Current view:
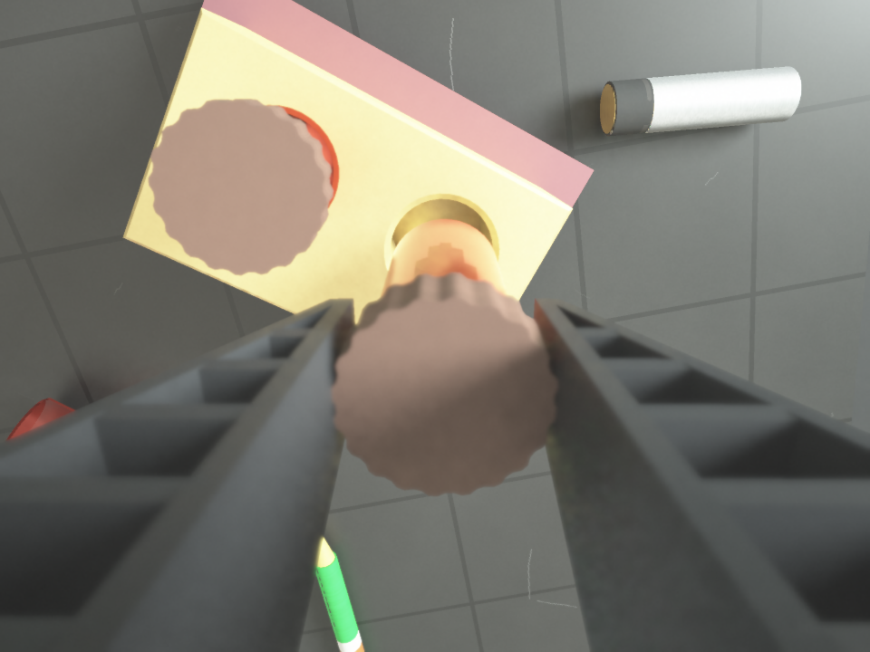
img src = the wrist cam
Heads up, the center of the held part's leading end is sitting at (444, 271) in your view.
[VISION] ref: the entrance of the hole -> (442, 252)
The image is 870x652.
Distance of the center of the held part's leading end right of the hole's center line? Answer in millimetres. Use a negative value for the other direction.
0
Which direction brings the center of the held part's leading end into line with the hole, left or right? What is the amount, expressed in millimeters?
0 mm
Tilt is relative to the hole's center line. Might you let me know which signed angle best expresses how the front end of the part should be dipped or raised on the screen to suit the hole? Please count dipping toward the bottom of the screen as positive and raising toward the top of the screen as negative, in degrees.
+2°
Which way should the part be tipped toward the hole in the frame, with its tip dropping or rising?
dropping
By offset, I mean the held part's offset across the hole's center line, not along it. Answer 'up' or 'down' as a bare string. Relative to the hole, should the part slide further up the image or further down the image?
up
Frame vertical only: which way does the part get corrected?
Toward the top
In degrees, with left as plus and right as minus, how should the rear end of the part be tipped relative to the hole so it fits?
-4°
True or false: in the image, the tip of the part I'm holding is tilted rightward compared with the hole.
True
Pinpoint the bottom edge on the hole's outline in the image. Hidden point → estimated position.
(441, 301)
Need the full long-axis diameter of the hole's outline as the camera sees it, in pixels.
104
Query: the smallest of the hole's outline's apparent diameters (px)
100
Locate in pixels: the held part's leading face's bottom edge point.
(443, 315)
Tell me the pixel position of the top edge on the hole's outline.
(442, 199)
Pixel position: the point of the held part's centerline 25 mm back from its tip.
(444, 316)
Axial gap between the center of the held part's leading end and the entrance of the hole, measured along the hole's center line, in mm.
Can't tell exactly when looking along the axis: probably 0 to 12 mm. A look from the side would settle it.
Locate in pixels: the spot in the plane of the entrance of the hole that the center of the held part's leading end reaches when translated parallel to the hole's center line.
(441, 260)
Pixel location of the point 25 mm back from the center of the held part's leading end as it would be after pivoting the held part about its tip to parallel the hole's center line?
(453, 312)
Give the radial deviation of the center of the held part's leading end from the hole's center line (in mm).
2
